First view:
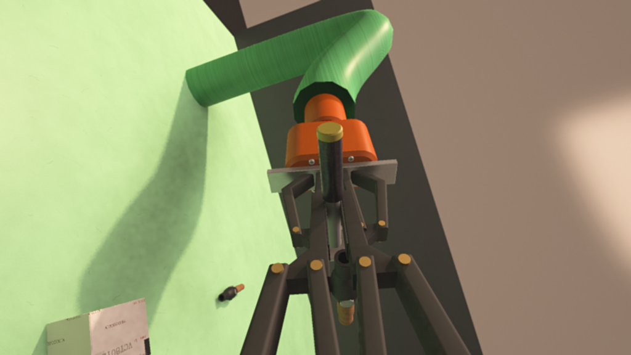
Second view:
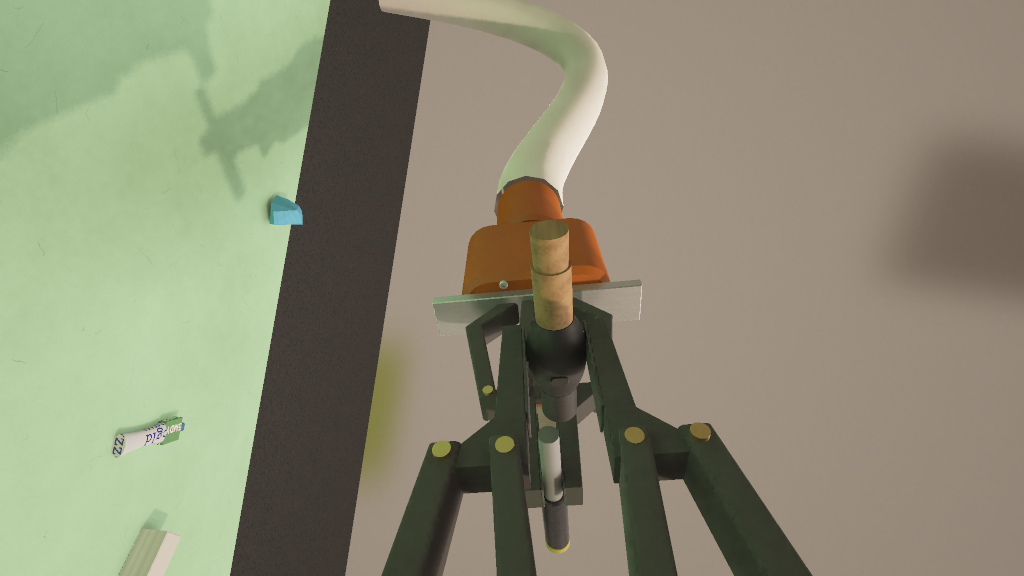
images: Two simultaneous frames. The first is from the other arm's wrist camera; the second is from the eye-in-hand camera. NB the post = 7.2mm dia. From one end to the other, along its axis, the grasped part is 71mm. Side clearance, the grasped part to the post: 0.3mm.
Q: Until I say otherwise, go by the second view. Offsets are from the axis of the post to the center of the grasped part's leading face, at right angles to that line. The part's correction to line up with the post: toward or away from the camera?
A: Toward

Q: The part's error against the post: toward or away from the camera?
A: Away

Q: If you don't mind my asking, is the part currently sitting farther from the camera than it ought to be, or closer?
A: farther

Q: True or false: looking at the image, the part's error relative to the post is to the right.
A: True
